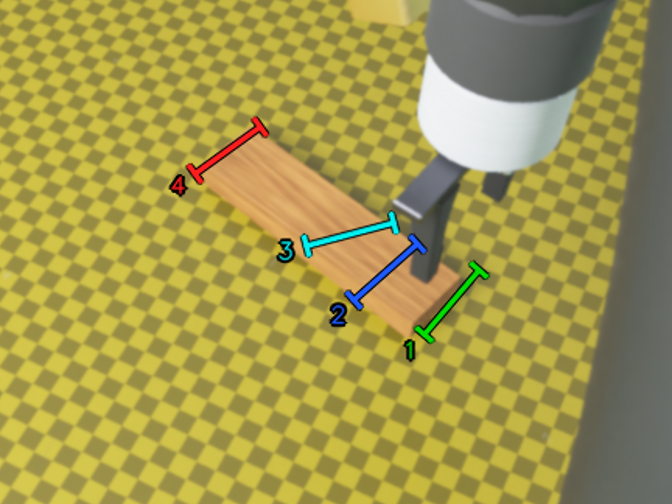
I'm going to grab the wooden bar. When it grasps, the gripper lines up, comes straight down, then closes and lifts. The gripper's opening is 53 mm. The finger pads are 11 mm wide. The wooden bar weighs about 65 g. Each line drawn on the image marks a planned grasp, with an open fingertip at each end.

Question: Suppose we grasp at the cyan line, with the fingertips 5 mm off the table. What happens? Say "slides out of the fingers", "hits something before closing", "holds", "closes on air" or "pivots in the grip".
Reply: hits something before closing
